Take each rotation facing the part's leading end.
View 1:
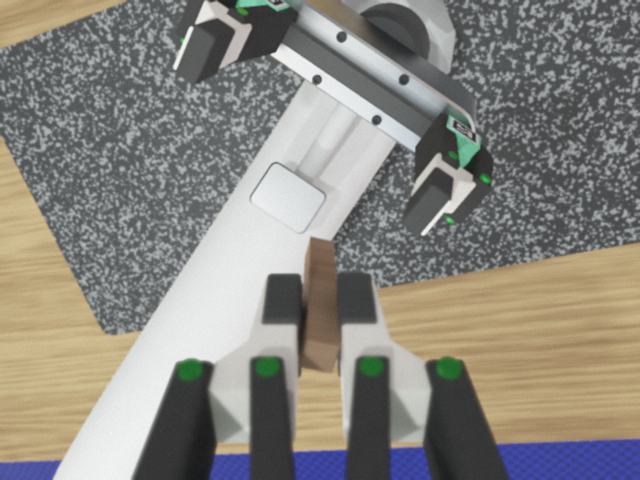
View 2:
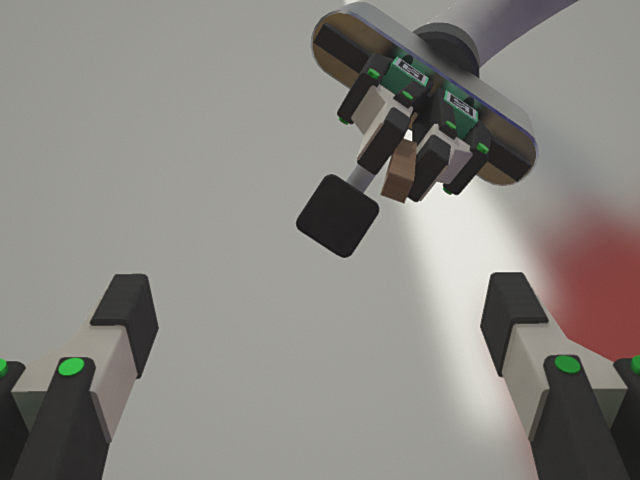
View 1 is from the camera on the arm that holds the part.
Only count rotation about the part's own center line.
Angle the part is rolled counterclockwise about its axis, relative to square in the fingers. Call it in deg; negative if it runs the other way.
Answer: 14.3
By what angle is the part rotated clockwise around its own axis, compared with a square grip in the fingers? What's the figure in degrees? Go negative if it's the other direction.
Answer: -14.3
